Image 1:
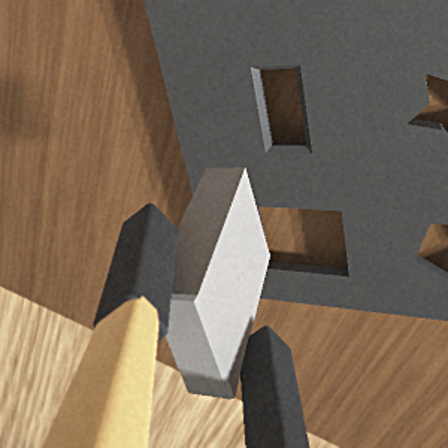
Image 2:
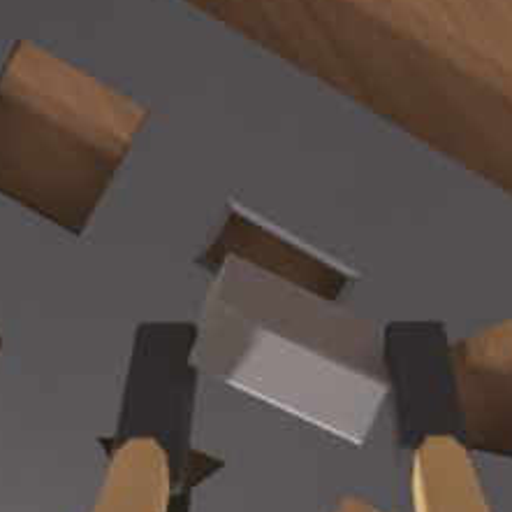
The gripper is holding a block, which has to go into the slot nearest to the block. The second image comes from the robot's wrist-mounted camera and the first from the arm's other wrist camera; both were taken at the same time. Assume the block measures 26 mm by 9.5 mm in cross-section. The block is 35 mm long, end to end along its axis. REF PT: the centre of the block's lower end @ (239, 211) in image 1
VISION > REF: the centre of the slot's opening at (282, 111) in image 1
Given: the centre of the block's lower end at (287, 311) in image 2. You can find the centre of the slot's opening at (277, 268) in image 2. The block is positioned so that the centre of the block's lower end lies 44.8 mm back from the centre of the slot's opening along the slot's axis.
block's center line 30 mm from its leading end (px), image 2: (290, 363)
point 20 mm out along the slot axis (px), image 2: (278, 289)
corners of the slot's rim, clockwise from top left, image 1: (257, 72), (294, 71), (305, 149), (270, 148)
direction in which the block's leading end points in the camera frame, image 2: [-0.04, -0.15, 0.99]
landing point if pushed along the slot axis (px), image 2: (284, 258)
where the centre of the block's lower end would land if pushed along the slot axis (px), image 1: (274, 110)
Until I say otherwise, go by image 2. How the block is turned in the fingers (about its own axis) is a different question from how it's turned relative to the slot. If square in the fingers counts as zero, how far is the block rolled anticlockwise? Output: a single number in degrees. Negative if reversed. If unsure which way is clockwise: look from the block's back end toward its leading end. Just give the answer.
-26
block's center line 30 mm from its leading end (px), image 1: (200, 323)
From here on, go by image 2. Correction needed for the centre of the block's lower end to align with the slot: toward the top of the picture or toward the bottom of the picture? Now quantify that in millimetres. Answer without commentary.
down, 1.9 mm
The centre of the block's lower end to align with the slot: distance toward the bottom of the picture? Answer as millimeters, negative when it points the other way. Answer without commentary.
1.9
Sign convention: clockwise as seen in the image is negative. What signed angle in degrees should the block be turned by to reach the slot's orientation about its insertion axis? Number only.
-4
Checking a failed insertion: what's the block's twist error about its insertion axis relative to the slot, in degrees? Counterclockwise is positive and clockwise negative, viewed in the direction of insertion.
4°
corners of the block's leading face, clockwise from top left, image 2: (230, 256), (365, 321), (343, 364), (209, 301)
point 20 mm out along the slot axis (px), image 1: (269, 149)
